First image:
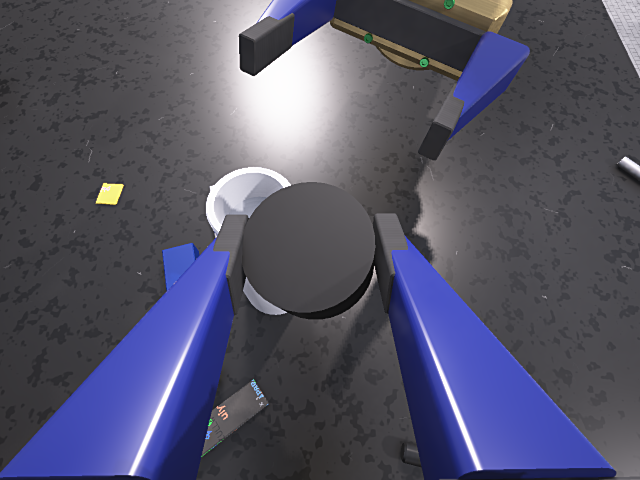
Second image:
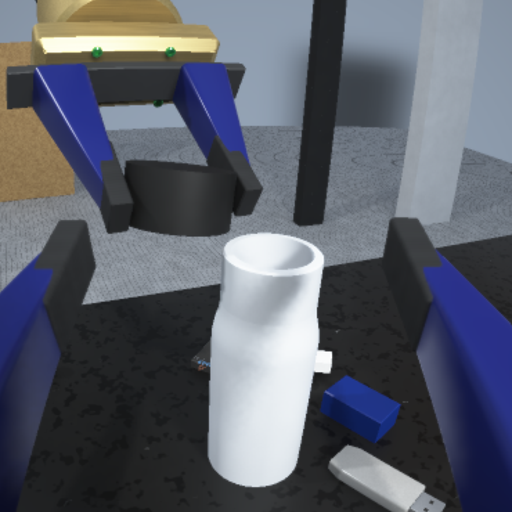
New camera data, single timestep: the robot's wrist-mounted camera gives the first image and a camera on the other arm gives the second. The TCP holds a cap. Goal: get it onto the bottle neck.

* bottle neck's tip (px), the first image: (250, 202)
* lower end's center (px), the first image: (316, 261)
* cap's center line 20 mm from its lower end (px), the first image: (306, 244)
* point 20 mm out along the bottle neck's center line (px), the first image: (240, 171)
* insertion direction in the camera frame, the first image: [-0.01, 0.43, 0.90]
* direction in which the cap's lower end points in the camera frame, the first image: [0.13, 0.31, 0.94]
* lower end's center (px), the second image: (175, 224)
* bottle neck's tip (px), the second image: (273, 251)
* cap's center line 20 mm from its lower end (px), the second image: (181, 169)
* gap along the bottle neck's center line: 4 mm
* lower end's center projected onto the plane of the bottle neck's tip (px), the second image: (175, 234)
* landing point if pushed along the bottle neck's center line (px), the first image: (316, 265)
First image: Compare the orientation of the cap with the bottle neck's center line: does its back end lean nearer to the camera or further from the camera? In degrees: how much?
nearer, 5°
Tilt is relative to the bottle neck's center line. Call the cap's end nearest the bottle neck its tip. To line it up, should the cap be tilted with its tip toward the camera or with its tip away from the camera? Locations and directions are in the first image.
Tilt it 5° with its tip toward the camera.
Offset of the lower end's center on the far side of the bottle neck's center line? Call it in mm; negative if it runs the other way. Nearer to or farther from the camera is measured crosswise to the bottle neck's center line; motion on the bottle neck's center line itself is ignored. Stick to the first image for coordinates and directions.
-32
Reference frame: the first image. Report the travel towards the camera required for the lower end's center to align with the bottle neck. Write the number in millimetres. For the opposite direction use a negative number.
-32
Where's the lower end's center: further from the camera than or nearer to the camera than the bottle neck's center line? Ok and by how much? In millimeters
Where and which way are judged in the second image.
further, 12 mm
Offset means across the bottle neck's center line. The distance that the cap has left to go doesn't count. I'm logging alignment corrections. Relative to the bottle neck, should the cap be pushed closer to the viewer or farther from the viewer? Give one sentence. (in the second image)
It should be pushed closer to the viewer.
